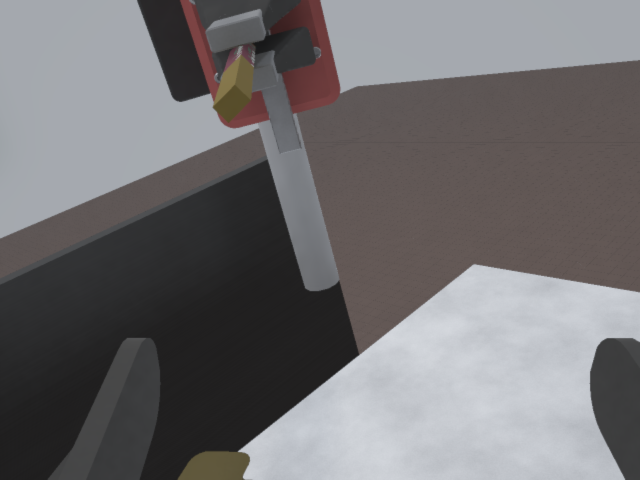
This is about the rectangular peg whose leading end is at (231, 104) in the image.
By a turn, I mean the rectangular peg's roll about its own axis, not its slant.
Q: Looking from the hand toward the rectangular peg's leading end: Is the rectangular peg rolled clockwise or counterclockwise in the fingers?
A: Clockwise
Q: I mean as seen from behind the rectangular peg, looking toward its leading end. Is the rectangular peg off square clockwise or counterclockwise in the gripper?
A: Clockwise
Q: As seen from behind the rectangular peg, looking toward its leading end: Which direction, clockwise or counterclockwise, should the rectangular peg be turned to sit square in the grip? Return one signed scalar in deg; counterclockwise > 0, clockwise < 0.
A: 29
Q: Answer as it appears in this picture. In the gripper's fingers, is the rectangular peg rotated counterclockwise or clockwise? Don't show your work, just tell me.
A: Counterclockwise
